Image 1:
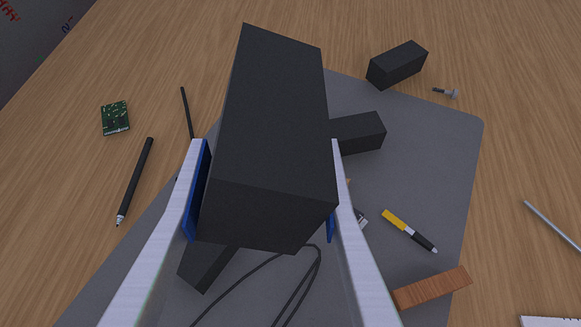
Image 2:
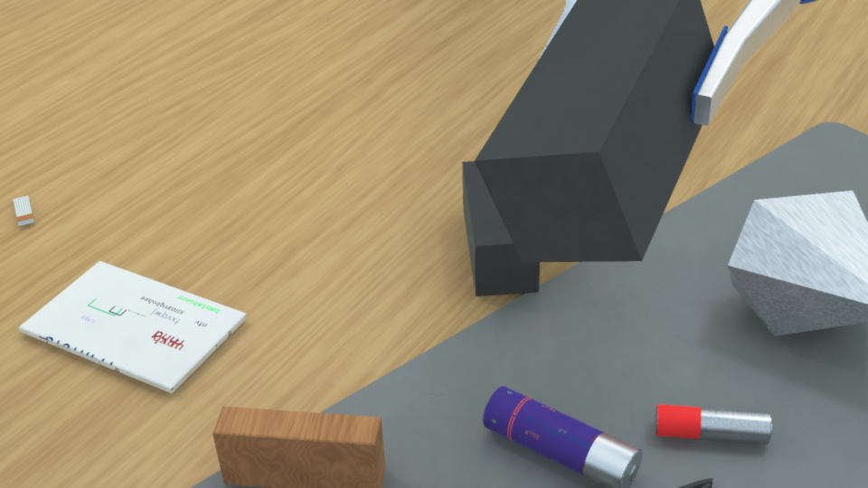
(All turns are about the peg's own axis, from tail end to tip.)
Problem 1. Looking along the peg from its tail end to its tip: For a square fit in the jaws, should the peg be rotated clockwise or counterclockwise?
Counterclockwise
